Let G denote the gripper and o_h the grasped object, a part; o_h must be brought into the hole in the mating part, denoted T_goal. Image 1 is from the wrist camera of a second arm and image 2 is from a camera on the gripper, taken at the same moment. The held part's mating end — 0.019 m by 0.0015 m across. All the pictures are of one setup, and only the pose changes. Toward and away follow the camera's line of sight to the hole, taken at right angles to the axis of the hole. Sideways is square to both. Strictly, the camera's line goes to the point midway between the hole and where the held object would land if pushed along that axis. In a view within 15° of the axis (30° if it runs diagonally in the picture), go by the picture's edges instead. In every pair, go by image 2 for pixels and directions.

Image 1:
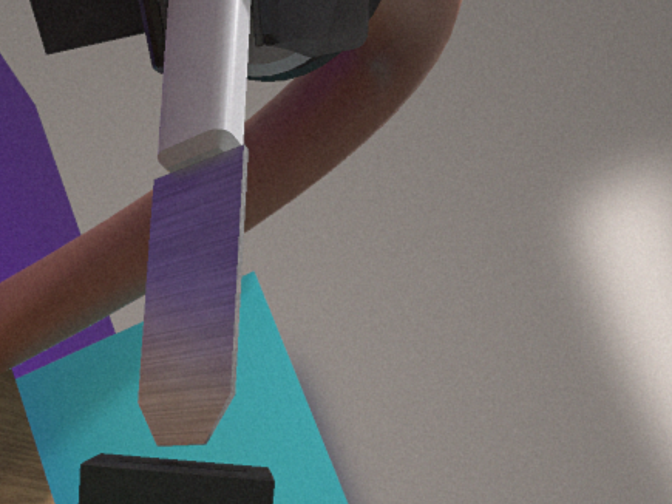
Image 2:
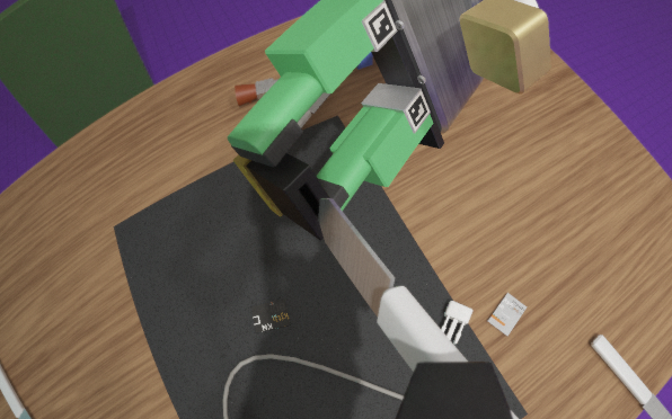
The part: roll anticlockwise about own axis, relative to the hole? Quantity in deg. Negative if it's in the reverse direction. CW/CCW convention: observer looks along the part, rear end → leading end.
-31
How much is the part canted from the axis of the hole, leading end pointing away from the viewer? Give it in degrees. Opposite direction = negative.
3
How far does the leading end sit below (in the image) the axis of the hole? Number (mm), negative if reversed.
0.3
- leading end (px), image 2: (320, 209)
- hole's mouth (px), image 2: (315, 205)

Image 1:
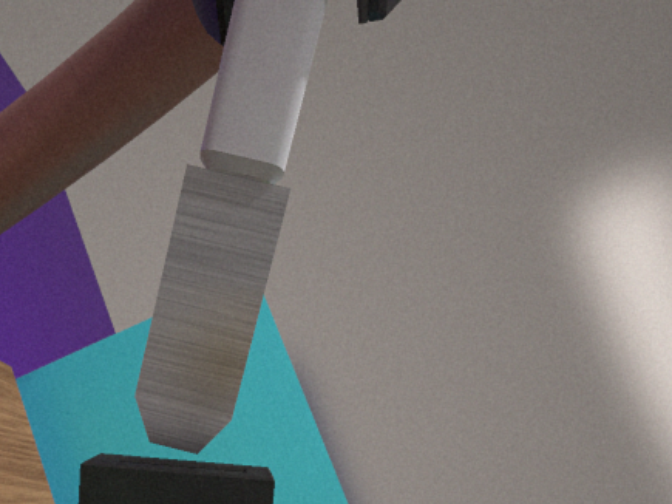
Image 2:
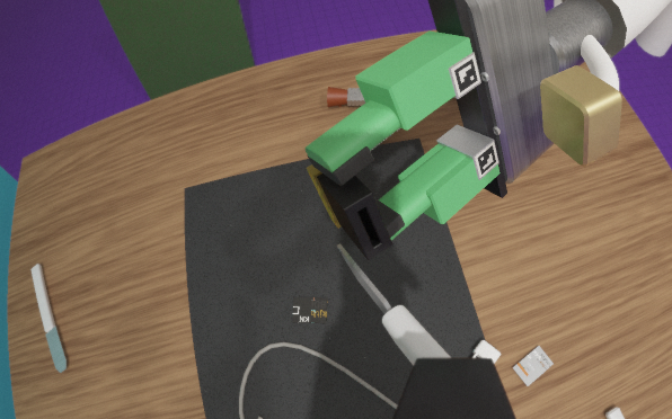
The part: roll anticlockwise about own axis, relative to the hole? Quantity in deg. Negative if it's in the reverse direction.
1
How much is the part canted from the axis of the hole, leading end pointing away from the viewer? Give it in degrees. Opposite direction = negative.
9
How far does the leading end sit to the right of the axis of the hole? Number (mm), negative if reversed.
-15.4
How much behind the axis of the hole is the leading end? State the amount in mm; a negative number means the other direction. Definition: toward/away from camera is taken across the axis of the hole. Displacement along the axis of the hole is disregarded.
0.2
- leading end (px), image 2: (342, 253)
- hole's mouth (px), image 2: (370, 228)

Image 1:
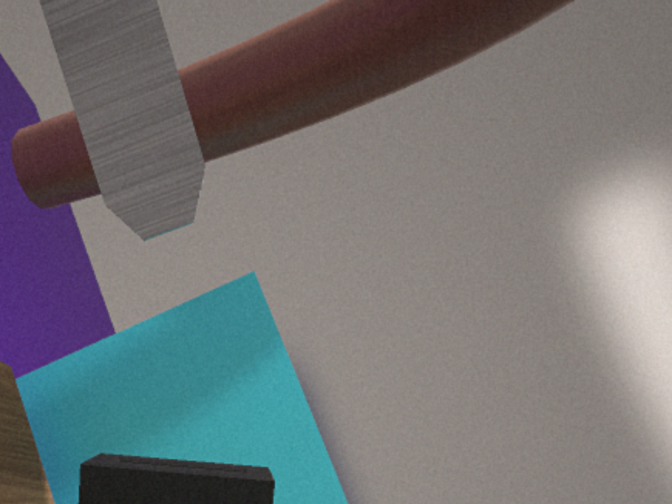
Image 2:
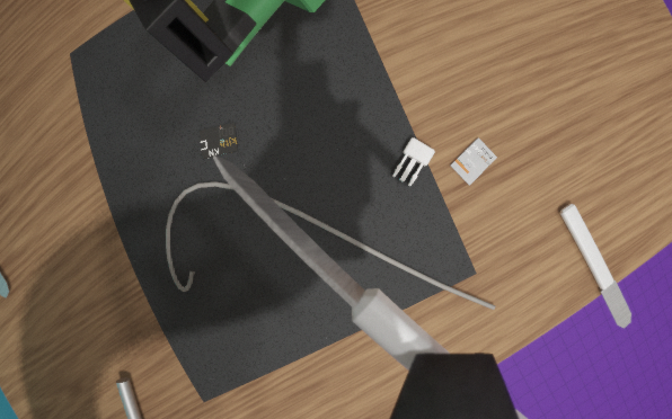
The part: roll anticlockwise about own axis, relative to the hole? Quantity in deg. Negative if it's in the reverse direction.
0
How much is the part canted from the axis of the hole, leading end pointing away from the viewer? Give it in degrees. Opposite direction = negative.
-21
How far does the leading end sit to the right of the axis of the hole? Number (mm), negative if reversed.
-12.2
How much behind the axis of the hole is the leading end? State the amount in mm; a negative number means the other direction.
8.9
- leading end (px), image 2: (221, 159)
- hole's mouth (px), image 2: (192, 42)

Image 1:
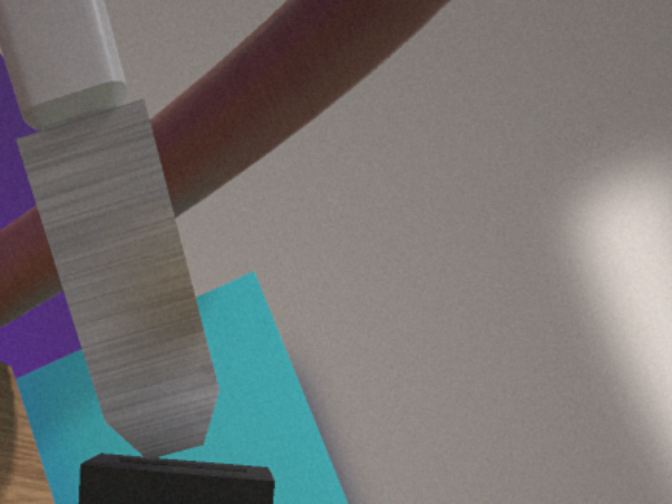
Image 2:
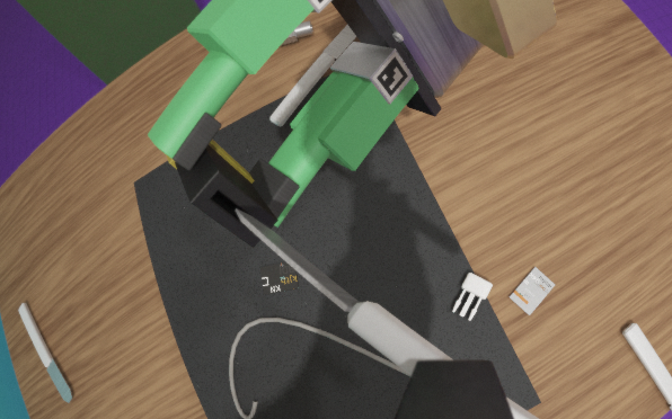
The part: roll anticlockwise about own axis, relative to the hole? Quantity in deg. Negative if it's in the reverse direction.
4
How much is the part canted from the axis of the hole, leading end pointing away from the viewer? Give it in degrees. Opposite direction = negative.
-16
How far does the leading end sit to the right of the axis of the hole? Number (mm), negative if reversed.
1.8
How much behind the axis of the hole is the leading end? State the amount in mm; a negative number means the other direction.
0.3
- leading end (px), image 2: (243, 213)
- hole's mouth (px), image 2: (236, 212)
